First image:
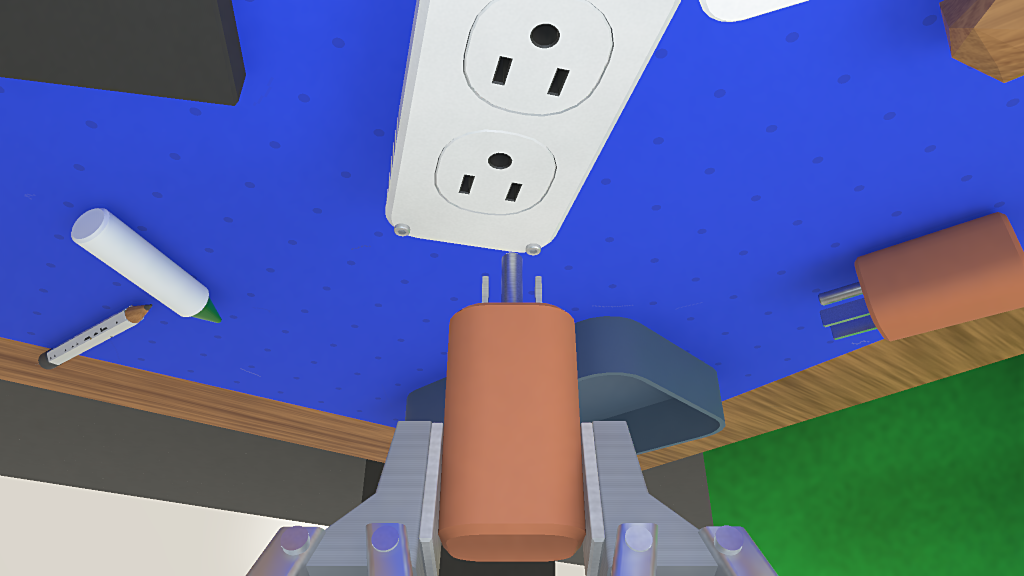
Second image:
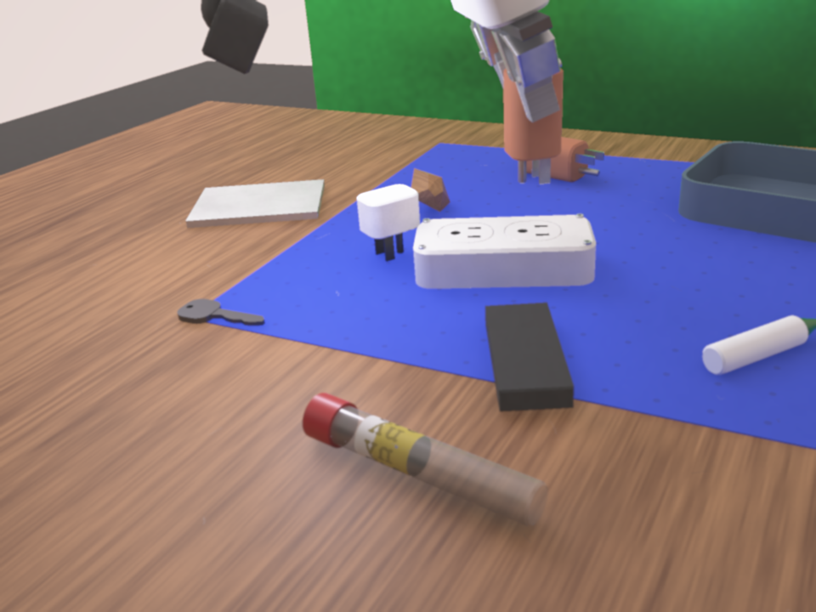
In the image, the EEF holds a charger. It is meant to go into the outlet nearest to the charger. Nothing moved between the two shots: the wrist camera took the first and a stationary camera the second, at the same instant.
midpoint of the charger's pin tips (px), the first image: x=512, y=270
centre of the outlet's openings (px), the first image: x=494, y=176
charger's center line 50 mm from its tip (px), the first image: x=512, y=480
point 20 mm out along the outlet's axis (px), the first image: x=493, y=239
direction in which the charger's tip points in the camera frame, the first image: [0.00, -0.85, 0.52]
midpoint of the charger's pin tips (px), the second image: x=532, y=181
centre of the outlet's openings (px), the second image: x=532, y=230
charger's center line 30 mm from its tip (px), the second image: x=532, y=129
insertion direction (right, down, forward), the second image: [0.07, 0.88, 0.47]
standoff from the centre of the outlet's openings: 28.6 mm
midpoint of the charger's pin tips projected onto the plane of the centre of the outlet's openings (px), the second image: x=531, y=227
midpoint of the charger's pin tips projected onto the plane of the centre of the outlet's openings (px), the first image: x=512, y=178
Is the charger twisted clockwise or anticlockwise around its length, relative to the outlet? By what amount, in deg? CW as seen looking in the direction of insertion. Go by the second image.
anticlockwise, 14.5 degrees
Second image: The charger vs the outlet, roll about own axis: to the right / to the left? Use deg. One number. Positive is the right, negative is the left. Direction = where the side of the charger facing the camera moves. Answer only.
14.5
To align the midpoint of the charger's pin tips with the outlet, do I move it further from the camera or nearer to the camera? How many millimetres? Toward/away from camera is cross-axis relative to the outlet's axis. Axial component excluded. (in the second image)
nearer, 4.5 mm
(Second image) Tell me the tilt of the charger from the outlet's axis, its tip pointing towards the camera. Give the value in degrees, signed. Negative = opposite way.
0.0
